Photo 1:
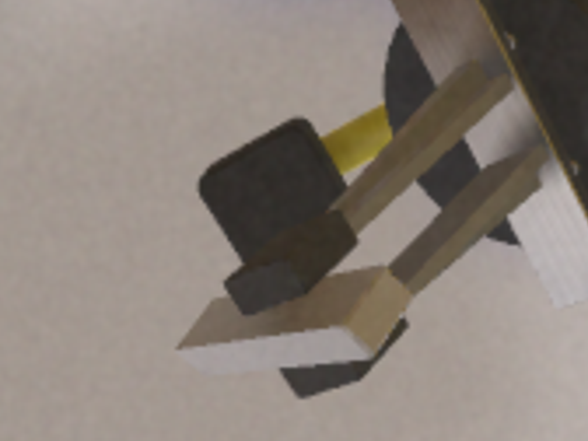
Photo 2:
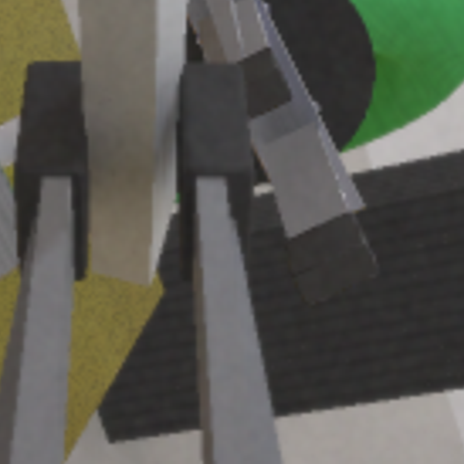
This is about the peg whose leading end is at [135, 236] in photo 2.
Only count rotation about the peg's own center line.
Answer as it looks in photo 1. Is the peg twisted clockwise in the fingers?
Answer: No
